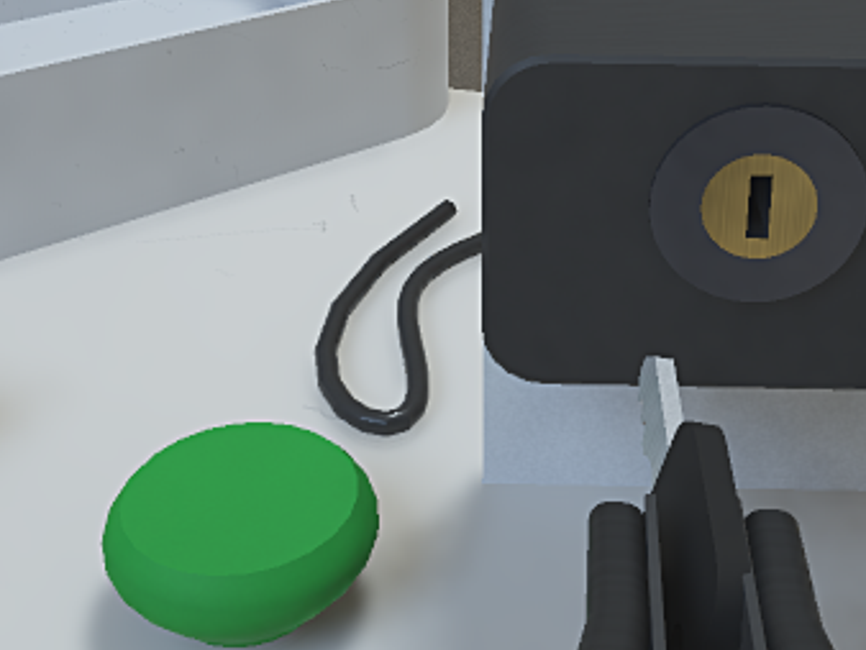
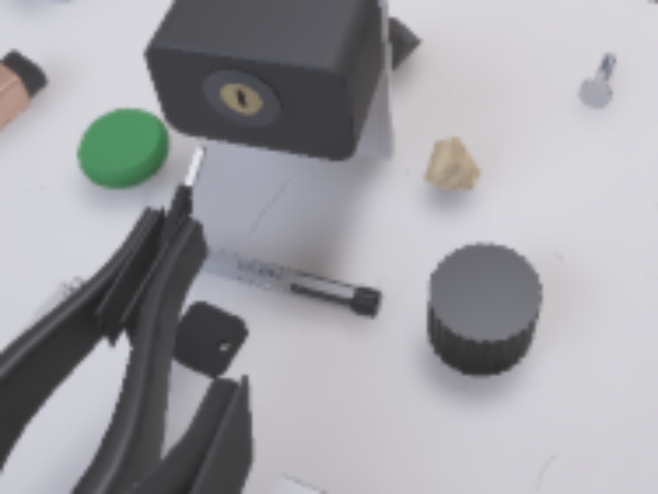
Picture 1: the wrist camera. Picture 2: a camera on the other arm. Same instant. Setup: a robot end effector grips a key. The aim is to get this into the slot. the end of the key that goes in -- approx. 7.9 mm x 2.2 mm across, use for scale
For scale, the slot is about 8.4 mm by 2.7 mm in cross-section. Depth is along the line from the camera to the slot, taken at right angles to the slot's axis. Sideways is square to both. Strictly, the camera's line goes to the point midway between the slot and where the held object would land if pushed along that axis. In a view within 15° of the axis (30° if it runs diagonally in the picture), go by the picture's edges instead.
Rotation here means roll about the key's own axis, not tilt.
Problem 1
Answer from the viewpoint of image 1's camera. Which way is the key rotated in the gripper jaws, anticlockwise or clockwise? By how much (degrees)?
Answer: Clockwise, 13.7°
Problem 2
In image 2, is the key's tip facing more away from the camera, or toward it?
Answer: Away
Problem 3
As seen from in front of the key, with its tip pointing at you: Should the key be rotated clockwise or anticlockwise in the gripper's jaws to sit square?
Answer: Clockwise
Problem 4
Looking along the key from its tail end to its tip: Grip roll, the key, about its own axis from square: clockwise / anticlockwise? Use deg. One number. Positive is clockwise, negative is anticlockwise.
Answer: 13.7
